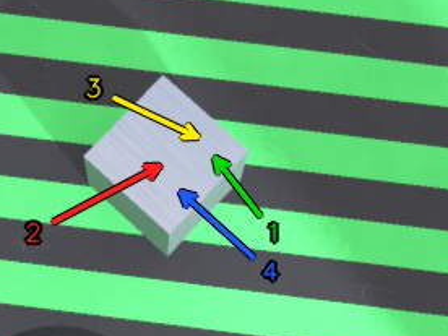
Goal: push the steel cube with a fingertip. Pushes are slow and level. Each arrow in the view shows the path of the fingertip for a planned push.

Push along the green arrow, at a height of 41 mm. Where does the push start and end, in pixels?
From [259, 215] to [215, 158]

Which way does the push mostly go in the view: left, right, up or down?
up

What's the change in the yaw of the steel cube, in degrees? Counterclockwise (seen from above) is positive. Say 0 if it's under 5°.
13
